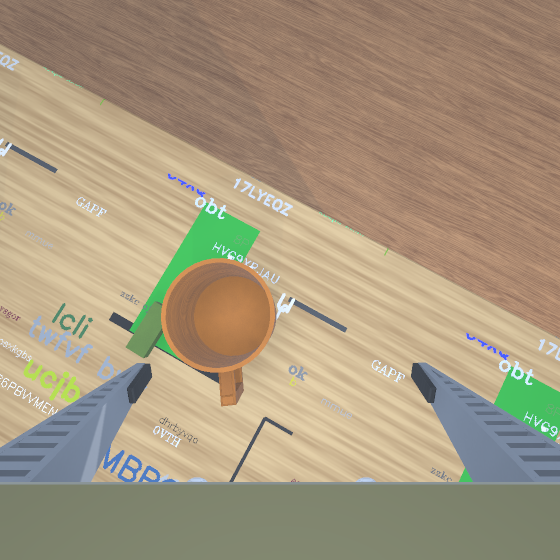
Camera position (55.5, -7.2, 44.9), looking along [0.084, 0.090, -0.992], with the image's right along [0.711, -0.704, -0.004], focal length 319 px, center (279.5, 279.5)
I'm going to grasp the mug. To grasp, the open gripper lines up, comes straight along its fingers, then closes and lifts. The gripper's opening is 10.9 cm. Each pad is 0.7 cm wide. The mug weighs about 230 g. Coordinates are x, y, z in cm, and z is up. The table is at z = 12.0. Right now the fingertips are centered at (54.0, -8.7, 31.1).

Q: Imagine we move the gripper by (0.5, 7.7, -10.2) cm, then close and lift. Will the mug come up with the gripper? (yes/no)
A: no

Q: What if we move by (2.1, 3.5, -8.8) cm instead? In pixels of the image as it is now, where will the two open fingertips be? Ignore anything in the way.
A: (190, 293) and (344, 293)

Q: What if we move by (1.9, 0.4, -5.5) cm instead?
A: (208, 327) and (391, 327)

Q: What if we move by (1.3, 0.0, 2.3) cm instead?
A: (154, 352) and (463, 352)

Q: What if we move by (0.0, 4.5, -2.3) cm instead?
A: (111, 298) and (327, 297)

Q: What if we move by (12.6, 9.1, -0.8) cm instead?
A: (222, 55) and (439, 54)

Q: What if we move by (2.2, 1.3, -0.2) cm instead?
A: (172, 311) and (422, 311)

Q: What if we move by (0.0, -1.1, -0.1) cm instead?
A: (170, 389) and (430, 388)

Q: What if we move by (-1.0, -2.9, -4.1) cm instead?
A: (204, 411) and (407, 411)
